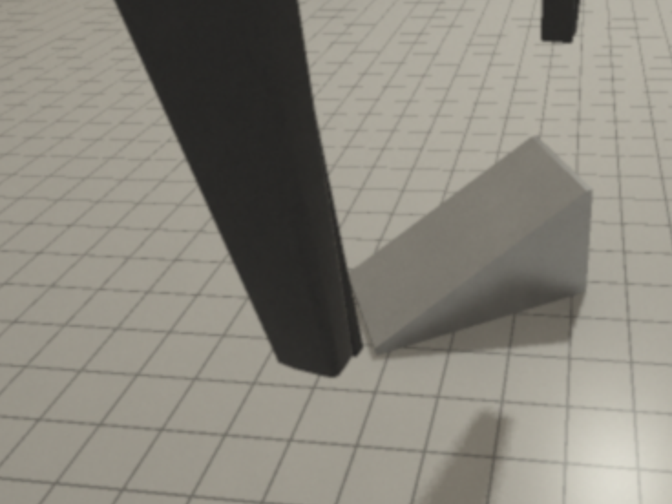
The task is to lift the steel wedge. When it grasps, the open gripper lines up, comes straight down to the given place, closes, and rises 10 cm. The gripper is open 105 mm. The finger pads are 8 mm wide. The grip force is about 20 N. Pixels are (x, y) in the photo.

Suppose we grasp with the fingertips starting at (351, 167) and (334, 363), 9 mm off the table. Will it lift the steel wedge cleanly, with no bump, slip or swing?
No.
